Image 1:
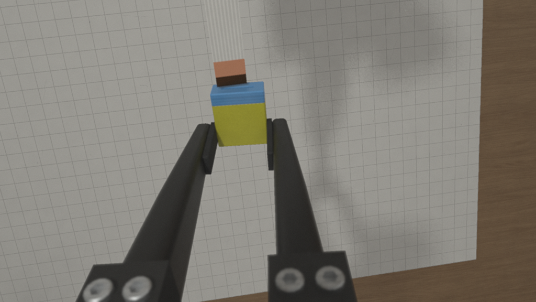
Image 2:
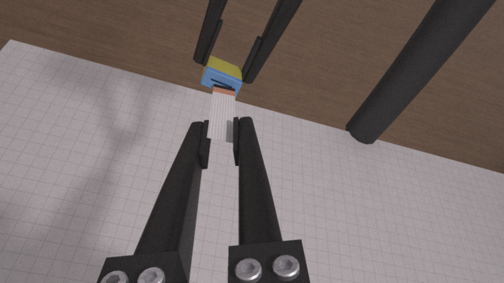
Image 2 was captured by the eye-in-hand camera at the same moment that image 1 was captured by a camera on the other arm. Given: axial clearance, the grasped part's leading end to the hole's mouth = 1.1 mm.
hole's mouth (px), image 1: (237, 87)
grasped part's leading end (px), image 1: (232, 85)
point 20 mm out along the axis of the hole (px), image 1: (230, 36)
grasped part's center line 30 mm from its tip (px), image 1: (221, 4)
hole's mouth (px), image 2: (221, 83)
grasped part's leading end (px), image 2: (224, 86)
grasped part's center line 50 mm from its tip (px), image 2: (221, 132)
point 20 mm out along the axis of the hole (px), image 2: (220, 99)
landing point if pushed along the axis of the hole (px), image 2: (224, 85)
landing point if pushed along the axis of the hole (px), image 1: (232, 87)
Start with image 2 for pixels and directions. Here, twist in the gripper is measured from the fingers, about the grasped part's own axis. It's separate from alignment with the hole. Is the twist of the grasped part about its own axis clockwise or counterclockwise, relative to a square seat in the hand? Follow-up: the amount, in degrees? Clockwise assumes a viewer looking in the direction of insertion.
clockwise, 21°
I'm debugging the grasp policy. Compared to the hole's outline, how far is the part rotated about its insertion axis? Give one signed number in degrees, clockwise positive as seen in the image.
-9°
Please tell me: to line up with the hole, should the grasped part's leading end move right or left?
left
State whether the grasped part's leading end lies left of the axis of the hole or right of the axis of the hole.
right
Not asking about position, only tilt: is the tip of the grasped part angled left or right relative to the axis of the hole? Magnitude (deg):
0°
